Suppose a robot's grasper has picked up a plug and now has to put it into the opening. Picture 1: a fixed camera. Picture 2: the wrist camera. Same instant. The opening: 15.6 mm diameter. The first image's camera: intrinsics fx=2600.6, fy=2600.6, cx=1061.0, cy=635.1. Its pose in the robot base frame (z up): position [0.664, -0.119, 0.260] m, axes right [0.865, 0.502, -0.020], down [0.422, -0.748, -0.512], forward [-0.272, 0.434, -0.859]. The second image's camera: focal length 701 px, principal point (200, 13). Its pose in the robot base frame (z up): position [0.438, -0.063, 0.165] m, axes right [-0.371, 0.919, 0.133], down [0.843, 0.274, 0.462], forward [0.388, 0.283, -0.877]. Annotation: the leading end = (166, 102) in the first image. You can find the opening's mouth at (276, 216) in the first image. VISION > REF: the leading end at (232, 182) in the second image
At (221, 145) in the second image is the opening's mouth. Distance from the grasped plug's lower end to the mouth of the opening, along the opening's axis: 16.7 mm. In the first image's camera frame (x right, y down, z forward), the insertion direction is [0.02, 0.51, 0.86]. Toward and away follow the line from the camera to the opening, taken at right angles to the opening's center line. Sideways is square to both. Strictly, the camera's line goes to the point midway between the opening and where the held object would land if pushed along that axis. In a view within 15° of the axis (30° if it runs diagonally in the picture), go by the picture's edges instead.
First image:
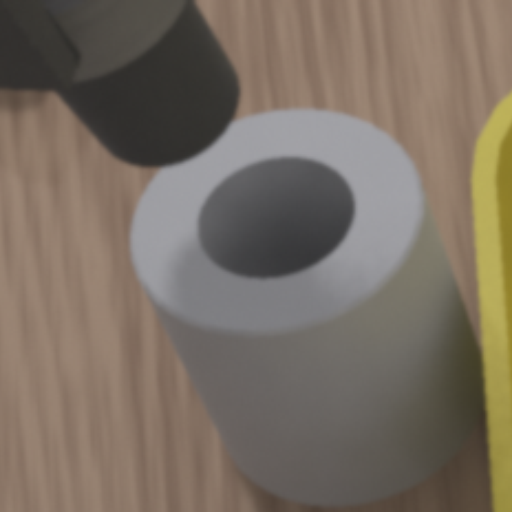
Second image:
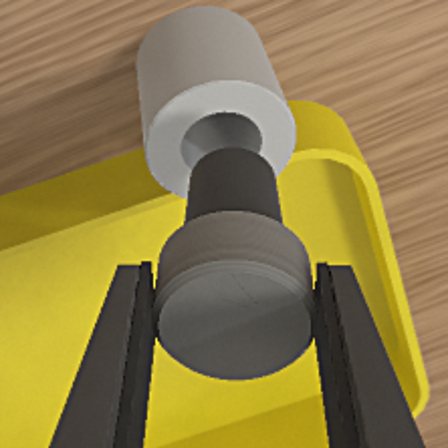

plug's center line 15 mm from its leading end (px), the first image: (96, 8)
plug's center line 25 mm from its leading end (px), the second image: (234, 304)
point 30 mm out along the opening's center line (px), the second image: (253, 269)
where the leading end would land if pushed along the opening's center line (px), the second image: (217, 122)
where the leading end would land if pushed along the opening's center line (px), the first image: (219, 218)
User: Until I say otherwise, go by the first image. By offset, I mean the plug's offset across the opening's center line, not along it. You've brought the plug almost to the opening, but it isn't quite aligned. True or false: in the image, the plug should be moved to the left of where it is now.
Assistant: False
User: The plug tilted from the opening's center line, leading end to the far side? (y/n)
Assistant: yes
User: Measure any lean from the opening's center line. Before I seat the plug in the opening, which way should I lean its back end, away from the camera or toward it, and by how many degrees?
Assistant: Away from the camera, by 6 degrees.
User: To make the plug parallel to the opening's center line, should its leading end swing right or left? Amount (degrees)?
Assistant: left, 8°
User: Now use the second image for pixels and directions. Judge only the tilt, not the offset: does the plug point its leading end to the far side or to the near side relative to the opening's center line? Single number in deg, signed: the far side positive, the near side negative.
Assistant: 5
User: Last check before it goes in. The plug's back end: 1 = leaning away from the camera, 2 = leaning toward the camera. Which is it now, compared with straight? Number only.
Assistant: 2
